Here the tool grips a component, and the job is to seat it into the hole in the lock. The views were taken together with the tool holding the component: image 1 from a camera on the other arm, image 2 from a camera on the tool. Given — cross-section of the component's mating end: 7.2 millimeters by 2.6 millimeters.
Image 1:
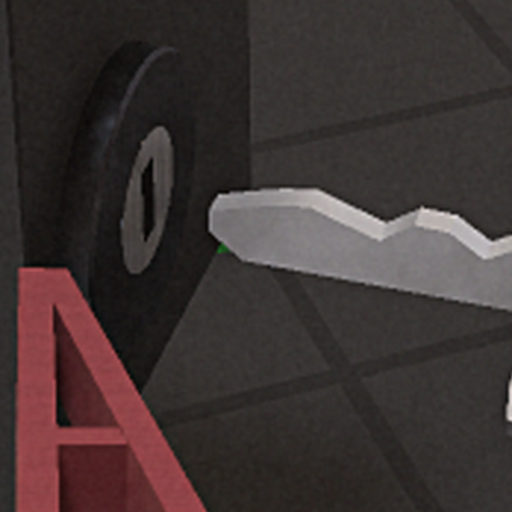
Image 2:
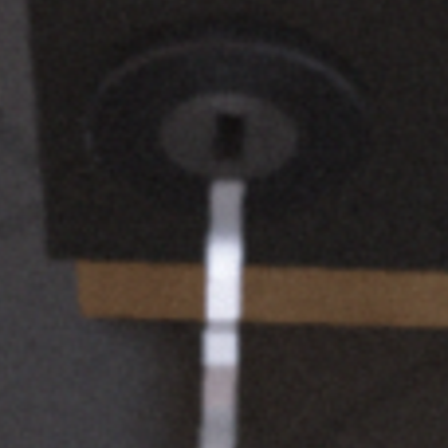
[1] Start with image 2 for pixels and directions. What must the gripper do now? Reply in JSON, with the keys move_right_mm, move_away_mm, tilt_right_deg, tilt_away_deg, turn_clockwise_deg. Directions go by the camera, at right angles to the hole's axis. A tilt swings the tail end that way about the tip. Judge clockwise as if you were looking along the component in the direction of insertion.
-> {"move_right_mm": 0.0, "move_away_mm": -0.1, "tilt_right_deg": 0, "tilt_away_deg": 0, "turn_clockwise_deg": 0}
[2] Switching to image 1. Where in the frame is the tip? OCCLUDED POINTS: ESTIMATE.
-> (213, 212)
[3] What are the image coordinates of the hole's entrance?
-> (147, 200)
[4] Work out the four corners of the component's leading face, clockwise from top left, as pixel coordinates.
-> (218, 194), (218, 214), (209, 231), (208, 211)
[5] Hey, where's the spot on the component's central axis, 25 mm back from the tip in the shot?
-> (491, 263)
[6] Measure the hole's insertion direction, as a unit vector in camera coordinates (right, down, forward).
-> [-0.96, -0.13, 0.26]
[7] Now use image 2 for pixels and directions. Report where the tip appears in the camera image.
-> (227, 189)
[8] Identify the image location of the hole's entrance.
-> (228, 137)
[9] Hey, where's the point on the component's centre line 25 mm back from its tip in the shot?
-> (218, 417)
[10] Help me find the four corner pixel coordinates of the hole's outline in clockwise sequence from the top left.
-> (213, 111), (245, 113), (243, 161), (212, 160)
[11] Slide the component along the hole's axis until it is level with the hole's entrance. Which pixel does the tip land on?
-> (228, 137)
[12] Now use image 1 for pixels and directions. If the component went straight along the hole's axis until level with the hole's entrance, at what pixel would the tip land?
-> (147, 201)
